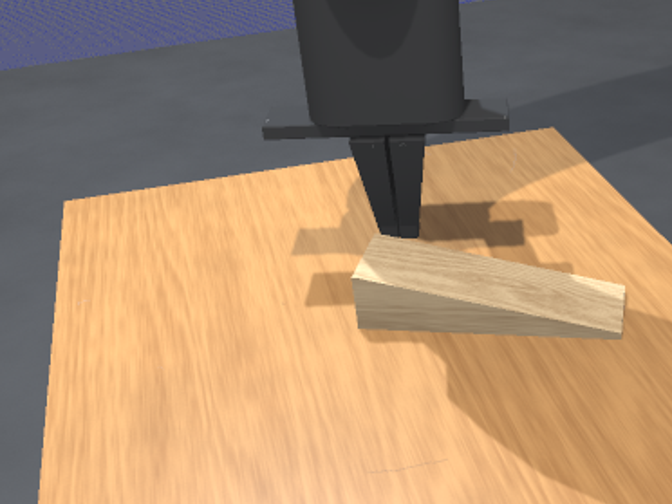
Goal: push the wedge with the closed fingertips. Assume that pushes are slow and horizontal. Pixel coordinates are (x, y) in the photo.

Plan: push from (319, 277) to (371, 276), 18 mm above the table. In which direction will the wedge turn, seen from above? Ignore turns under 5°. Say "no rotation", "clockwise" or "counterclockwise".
no rotation
